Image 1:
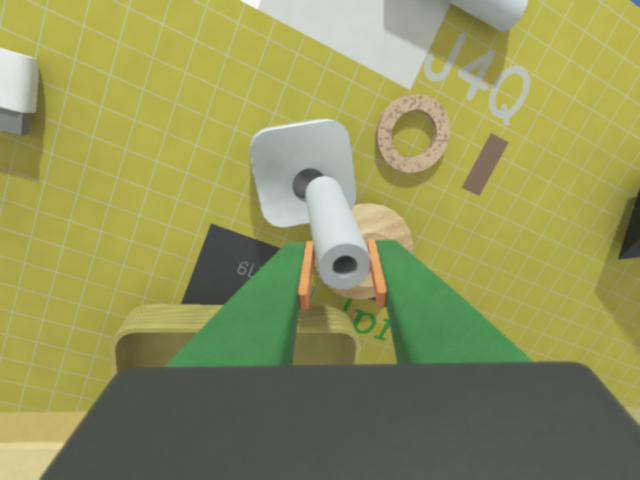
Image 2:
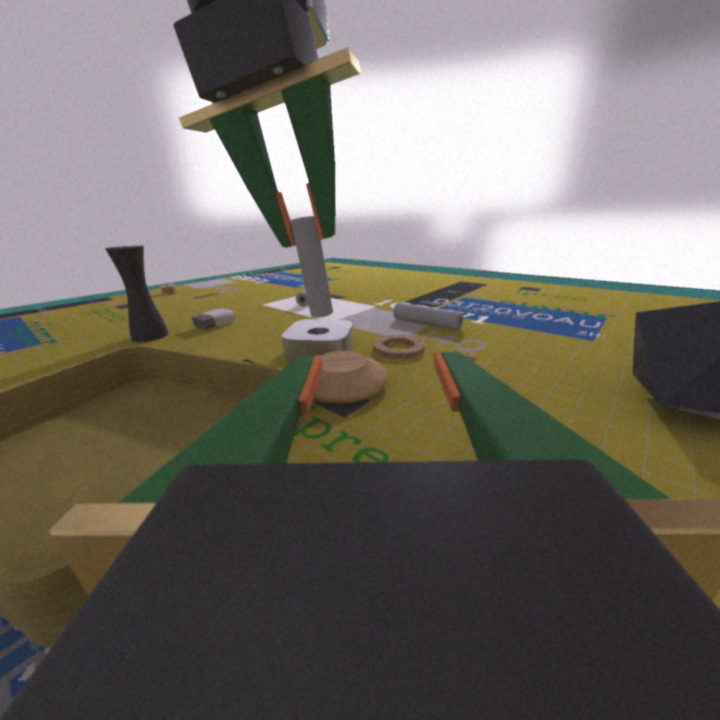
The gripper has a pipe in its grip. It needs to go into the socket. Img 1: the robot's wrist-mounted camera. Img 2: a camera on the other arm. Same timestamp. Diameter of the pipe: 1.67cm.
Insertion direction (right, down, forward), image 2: [0.03, 0.92, 0.39]
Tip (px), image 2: [321, 313]
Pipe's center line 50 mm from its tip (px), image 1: [338, 244]
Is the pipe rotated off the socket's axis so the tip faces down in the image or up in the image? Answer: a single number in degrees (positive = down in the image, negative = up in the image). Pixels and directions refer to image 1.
-7
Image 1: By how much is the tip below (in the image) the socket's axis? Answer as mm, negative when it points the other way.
1
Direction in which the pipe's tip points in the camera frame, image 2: [0.12, 0.87, 0.48]
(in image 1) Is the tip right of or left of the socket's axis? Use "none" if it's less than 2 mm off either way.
Right
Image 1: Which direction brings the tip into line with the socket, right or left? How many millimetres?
Left, 4 mm
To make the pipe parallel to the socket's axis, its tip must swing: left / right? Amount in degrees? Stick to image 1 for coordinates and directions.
Left, 4°
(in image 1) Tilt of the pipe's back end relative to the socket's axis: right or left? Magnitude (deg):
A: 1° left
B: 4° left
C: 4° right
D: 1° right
B
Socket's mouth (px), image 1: [309, 185]
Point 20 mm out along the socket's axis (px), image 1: [315, 194]
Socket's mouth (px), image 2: [318, 330]
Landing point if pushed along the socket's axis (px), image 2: [323, 331]
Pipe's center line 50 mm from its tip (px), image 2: [308, 242]
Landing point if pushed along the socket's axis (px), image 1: [318, 188]
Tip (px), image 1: [323, 194]
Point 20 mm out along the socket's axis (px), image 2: [316, 304]
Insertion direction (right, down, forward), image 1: [-0.15, -0.32, 0.93]
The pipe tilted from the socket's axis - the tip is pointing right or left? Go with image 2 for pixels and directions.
Right
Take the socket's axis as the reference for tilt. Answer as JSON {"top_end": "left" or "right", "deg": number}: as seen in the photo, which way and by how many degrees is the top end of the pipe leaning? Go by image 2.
{"top_end": "left", "deg": 6}
